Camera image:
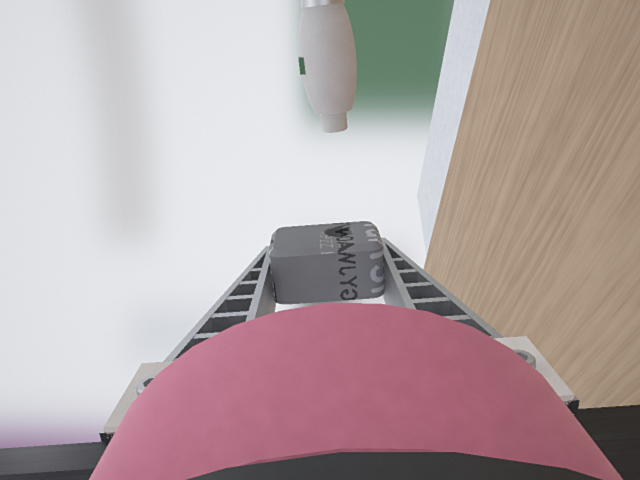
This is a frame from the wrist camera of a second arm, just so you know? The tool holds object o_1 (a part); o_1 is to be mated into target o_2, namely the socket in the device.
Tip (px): [335, 129]
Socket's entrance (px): [338, 231]
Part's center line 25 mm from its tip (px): [324, 27]
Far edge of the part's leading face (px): [334, 126]
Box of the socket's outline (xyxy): [325, 226, 351, 236]
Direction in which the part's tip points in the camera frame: [0.11, 0.90, 0.43]
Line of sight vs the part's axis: 77°
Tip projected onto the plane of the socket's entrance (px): [340, 229]

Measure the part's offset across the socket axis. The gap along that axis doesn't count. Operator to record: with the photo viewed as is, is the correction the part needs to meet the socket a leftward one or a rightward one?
Leftward

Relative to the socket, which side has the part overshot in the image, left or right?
Right

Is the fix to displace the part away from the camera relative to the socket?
No

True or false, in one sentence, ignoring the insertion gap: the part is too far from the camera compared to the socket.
True, it is too far from the camera.

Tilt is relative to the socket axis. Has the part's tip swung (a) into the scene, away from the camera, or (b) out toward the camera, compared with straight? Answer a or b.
a

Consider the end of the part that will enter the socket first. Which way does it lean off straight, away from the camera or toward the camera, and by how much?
Away from the camera, 3°

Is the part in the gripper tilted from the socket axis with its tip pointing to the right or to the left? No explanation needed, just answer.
Right

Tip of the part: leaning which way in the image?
Right
